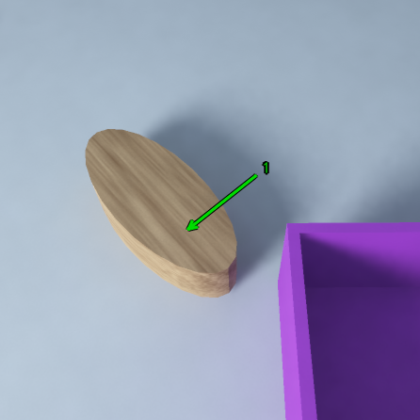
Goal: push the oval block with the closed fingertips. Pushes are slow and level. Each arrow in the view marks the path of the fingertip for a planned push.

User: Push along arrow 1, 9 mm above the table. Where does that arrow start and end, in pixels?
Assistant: From [255, 175] to [188, 228]

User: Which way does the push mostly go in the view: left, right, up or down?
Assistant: left

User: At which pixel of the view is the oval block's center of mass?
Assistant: [159, 208]

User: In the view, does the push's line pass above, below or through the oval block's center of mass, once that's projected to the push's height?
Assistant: Below it

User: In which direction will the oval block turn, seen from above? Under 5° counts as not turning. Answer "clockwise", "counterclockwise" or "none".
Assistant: clockwise
